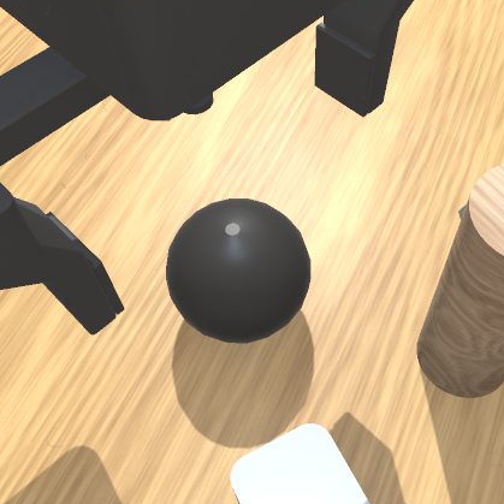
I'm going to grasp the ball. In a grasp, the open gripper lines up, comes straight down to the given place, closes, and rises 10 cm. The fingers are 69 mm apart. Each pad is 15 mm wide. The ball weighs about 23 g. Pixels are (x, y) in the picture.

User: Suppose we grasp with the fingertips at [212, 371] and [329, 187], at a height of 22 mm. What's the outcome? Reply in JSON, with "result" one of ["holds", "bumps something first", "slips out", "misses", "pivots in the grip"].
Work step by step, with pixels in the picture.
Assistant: Way in: clear.
The fingers overlap it by 19 mm from their tips.
Width at the pads: 40 mm
Once gripped, the pads press on it about 15° from head-on.
Weight: about 23 g
Center of mass: [238, 270], 10 mm horizontally from the middle of where it's gripped
The pads can hold that.
Answer: {"result": "holds"}
